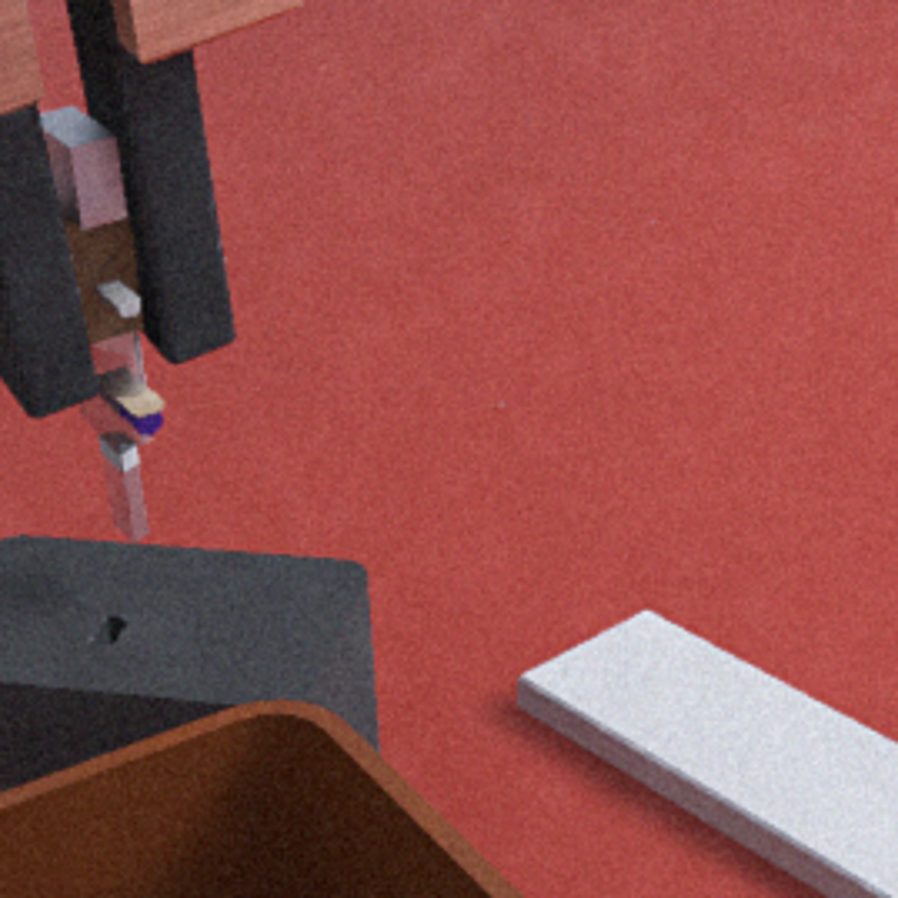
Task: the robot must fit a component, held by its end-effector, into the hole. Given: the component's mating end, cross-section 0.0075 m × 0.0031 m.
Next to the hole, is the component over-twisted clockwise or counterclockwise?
counterclockwise
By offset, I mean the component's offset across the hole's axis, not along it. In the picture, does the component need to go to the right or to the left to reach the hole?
It needs to go to the left.
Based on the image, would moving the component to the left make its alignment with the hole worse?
No
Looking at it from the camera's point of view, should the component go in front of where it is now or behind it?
front
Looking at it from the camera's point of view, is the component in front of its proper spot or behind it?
behind
